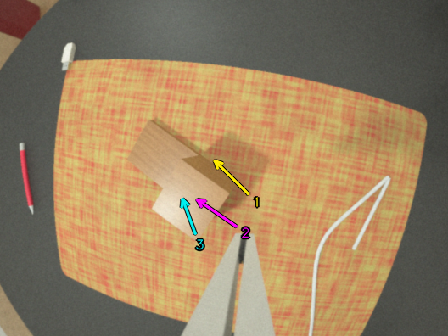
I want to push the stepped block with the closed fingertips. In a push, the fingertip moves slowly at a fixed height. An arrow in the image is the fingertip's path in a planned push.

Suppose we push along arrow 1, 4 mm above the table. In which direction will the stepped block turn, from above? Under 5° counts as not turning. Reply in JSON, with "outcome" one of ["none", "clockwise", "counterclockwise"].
{"outcome": "counterclockwise"}
